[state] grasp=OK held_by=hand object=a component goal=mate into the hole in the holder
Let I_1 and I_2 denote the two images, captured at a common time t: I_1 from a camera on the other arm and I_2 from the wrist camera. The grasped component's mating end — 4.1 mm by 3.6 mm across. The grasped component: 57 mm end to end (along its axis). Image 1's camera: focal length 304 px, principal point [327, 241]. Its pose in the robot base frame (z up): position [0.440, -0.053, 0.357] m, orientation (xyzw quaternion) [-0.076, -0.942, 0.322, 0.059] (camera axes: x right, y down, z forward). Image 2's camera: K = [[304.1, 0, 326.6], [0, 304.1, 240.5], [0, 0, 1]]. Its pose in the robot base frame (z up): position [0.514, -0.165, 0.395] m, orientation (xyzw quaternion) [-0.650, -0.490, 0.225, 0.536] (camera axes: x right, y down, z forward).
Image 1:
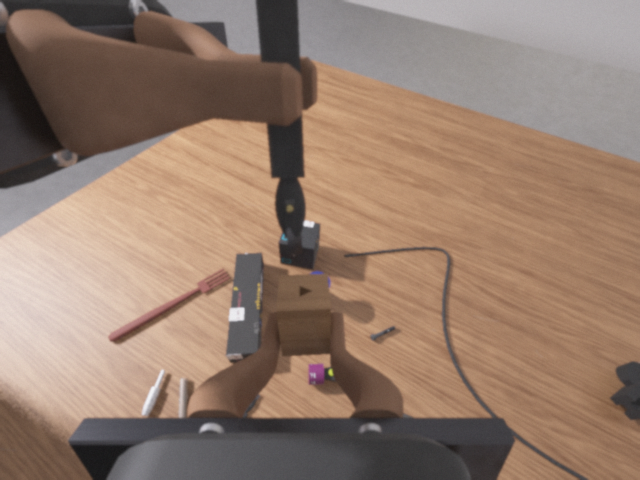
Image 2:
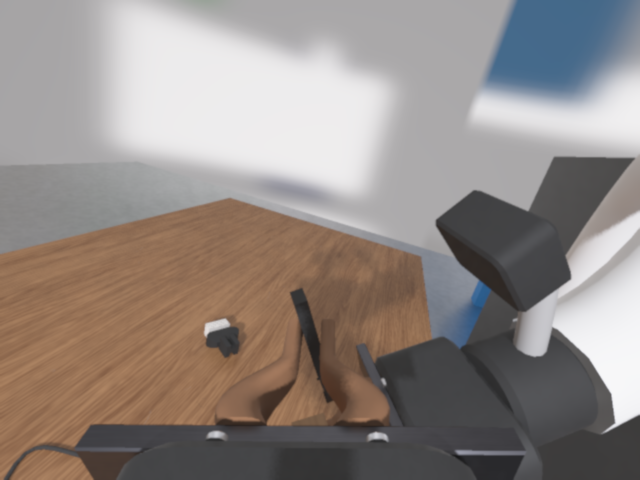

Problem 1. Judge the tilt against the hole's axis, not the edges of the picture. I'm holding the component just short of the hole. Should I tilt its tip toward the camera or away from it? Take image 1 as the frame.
Away from the camera.
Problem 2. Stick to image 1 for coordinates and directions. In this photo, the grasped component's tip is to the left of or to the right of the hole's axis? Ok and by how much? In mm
left, 2.3 mm
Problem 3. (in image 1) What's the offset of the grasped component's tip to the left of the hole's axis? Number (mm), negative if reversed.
2.3
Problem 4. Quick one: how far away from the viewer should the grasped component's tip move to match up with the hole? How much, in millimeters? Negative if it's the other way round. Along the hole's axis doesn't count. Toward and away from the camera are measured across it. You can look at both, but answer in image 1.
8.1
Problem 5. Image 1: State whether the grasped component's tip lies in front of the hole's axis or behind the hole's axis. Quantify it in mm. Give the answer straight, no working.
in front, 8.1 mm
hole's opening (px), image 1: [303, 291]
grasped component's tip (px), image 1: [293, 253]
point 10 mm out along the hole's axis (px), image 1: [302, 268]
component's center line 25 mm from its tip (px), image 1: [287, 154]
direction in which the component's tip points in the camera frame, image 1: [0.01, 0.90, 0.43]
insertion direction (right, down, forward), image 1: [-0.01, 0.80, 0.60]
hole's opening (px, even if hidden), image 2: [312, 434]
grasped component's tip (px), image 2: [330, 399]
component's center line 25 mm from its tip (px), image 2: [318, 360]
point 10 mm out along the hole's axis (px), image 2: [311, 420]
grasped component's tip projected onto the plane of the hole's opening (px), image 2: [330, 432]
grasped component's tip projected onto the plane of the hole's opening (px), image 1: [297, 311]
